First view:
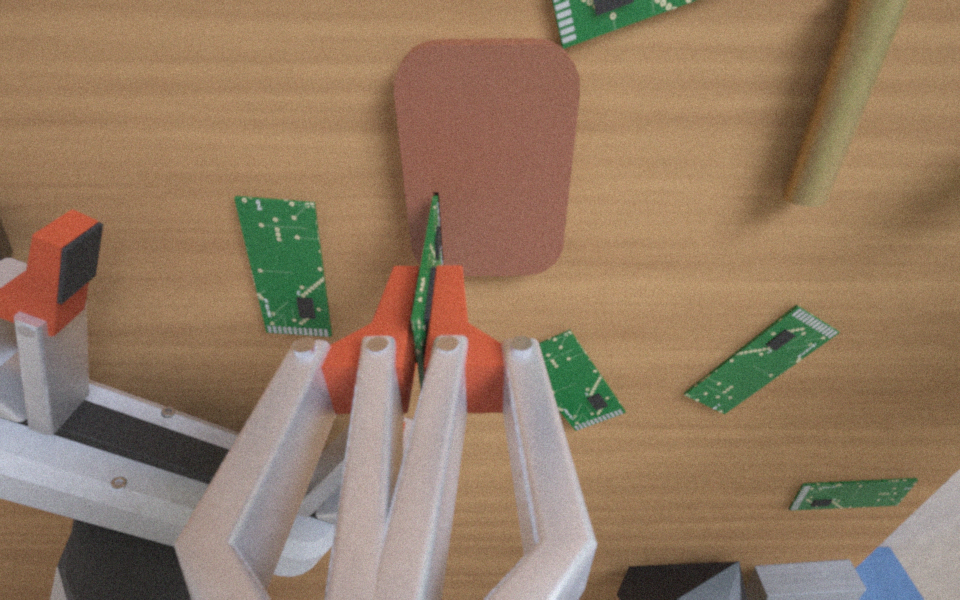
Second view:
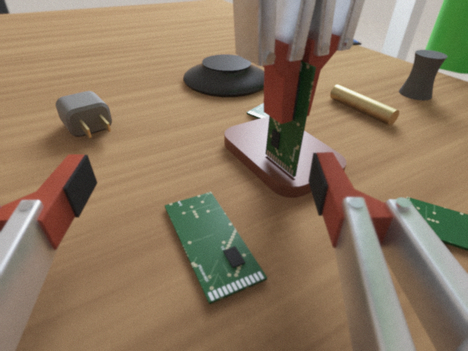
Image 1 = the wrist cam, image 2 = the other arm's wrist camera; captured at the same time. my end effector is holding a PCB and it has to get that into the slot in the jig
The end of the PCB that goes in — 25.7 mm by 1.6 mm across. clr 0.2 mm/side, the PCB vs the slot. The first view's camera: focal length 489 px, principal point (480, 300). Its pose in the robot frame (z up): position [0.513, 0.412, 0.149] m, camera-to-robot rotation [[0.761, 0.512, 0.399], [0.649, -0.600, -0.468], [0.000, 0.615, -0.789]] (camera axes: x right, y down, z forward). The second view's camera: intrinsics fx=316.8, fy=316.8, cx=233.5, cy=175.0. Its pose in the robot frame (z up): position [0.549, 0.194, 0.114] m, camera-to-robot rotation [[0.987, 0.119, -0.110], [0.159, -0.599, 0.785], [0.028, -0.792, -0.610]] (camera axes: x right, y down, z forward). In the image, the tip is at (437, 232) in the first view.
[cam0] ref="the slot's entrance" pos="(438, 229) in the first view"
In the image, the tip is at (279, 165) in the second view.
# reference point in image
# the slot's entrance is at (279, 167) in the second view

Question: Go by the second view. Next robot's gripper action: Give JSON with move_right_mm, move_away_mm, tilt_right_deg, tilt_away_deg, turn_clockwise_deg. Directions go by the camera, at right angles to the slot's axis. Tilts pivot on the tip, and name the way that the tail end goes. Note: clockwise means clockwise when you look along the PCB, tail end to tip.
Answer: {"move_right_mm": 0.0, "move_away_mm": 0.1, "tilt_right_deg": 0, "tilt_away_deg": 0, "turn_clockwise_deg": 0}
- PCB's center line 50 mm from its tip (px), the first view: (423, 335)
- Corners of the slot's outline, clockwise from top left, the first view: (432, 192), (438, 192), (443, 262), (438, 262)
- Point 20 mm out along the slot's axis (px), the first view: (433, 262)
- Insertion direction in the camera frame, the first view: [0.00, -0.61, 0.79]
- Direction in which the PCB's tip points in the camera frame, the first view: [0.00, -0.61, 0.79]
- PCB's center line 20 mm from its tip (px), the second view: (284, 134)
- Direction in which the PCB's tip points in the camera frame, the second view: [-0.03, 0.79, 0.61]
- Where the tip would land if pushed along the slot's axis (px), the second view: (279, 167)
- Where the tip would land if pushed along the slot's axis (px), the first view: (438, 229)
